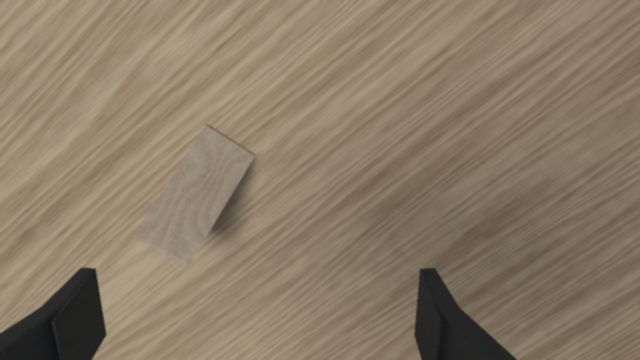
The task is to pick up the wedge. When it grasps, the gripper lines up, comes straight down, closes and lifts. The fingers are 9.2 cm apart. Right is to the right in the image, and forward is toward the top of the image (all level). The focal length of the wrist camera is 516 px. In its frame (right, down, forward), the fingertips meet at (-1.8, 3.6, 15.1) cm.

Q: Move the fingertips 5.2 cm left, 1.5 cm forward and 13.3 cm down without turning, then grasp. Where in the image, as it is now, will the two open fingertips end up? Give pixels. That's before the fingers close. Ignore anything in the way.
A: (94, 132) and (271, 133)

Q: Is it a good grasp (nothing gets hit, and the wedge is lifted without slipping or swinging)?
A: No.
